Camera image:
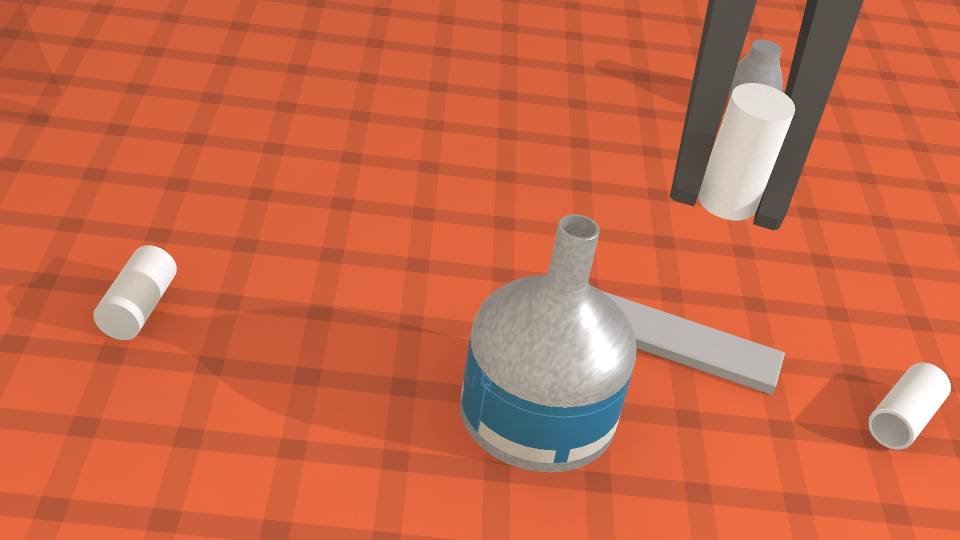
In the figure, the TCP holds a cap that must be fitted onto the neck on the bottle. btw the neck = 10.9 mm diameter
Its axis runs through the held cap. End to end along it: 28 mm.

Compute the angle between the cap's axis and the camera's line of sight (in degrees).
54°

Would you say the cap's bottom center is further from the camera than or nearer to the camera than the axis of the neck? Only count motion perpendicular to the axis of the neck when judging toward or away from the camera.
nearer

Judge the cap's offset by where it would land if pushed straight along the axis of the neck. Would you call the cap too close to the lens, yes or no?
Yes

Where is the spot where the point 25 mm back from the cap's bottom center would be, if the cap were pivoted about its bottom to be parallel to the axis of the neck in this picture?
(755, 111)

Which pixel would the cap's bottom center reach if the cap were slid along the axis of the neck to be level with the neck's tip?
(700, 286)

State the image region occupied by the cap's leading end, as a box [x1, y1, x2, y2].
[697, 182, 756, 221]

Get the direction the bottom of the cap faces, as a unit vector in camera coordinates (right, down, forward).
[-0.15, 0.73, 0.67]

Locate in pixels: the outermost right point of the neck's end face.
(599, 231)

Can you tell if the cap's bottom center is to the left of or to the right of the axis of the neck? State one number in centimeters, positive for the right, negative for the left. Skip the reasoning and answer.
3.3

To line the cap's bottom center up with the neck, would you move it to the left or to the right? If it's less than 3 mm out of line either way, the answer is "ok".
left

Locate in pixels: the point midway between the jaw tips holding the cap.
(725, 210)

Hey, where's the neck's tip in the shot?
(579, 226)

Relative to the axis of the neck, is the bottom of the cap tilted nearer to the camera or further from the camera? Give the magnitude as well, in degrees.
further, 2°

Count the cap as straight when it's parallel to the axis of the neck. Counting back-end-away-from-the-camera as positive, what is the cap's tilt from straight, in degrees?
-2 degrees
